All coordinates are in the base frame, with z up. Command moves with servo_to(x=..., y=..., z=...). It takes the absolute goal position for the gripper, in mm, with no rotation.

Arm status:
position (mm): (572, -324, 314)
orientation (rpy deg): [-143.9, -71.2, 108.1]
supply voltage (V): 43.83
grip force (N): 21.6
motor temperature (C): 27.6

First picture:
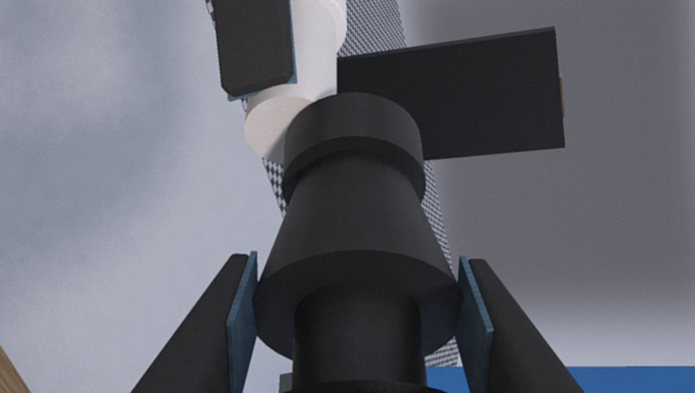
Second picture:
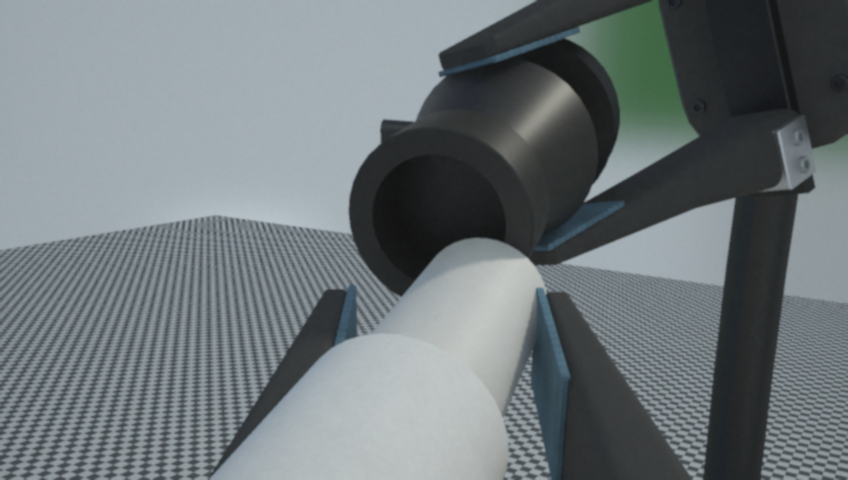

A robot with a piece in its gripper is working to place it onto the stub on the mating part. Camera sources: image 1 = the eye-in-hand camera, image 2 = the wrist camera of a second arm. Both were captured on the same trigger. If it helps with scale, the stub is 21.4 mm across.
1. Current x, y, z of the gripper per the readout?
(572, -324, 314)
